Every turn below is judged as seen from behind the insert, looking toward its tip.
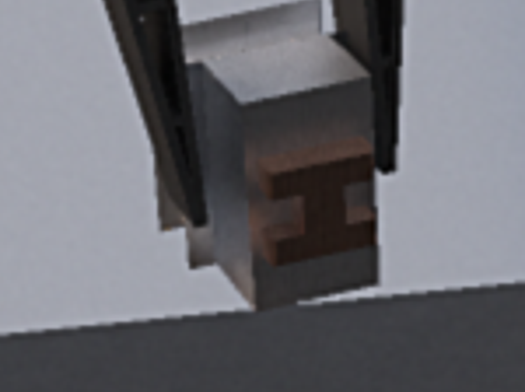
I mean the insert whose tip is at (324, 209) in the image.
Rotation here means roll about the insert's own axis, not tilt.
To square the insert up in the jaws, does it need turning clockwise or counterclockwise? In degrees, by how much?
Clockwise, 4 deg
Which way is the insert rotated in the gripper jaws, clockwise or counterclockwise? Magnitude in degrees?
Counterclockwise, 4 deg
